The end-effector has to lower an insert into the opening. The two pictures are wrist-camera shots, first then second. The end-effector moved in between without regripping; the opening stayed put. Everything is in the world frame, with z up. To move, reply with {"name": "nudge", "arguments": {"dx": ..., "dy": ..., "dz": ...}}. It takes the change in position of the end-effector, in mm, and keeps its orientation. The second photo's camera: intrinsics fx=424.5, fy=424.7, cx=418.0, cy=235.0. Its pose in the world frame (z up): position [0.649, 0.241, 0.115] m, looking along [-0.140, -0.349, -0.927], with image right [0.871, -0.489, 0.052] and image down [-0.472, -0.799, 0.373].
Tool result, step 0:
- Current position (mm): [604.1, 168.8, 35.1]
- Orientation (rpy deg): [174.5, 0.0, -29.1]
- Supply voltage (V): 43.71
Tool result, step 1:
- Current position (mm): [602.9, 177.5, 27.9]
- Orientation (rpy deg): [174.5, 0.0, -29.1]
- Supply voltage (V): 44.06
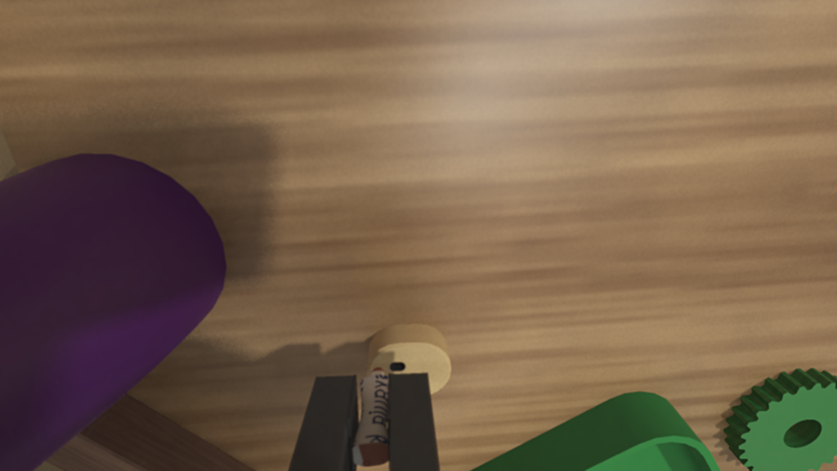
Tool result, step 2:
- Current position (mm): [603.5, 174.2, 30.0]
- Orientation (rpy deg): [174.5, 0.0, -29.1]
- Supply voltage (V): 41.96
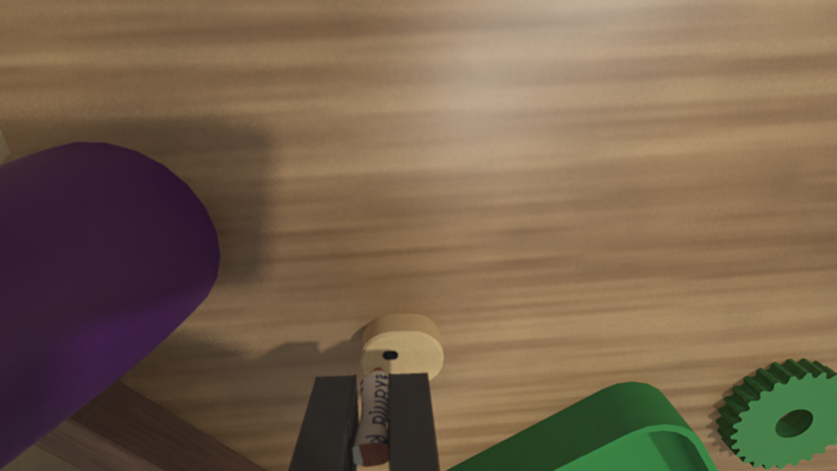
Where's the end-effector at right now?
[603.5, 174.2, 30.0]
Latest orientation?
[174.5, 0.0, -29.1]
